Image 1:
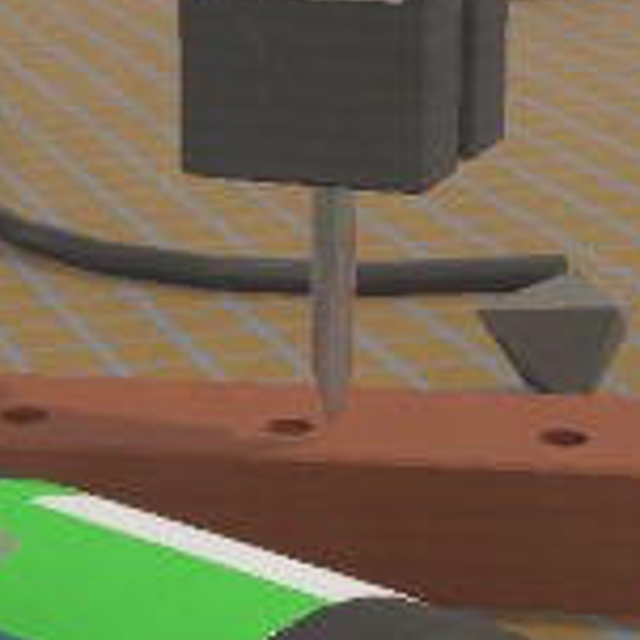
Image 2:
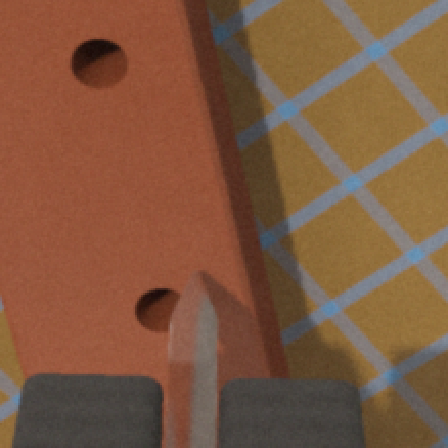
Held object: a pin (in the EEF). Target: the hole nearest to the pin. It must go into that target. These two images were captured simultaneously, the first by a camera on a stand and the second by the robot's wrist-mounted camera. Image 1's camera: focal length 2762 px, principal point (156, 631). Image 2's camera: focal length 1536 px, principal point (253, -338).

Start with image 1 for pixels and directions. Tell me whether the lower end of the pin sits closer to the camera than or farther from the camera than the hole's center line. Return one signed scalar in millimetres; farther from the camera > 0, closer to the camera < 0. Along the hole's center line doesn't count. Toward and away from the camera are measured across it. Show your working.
Image 1: tip at (332, 426), hole at (289, 426)
Image 2: tip at (195, 273), hole at (162, 310)
Let g be the gap along the axis, d the offset away from image 1's camera, and s the offset to the right in image 1
s ≈ 3.7 mm
In image 1 it looks 0.0 mm out along the axis: 0.95 g + 0.31 d = 0.0
In image 2 it looks 2.5 mm across the axis (right is positive): -0.92 d - 0.38 s = 2.5
Solving: g = 1.4 mm, d = -4.2 mm
Final answer: -4.2
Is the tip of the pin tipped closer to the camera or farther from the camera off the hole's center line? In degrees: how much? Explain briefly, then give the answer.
If it were straight, the pin would be seen about 72° from end-on
It's seen about 72° from end-on
Its rear end leans 72 - 72 = 0°
Final answer: 0°
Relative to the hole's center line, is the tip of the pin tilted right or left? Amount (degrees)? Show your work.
Tip at (332, 426)
10 mm back along its center line: (333, 312)
If it were straight, that would be at (333, 312)
The difference has a component of 0.0 px right
At about 12.02 px/mm, that's 0.0 / 12.02 = 0.0 mm
Its rear end leans asin(0.0 / 10) = 0° that way
Final answer: 0°
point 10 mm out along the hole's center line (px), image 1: (289, 314)
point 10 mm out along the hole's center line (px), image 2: (156, 404)
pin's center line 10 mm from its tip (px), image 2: (192, 365)
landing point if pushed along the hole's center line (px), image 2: (195, 261)
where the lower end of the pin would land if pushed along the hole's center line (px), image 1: (332, 442)
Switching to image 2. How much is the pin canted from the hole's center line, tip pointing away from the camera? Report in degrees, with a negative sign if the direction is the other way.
0
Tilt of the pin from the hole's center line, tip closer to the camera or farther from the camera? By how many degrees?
0°
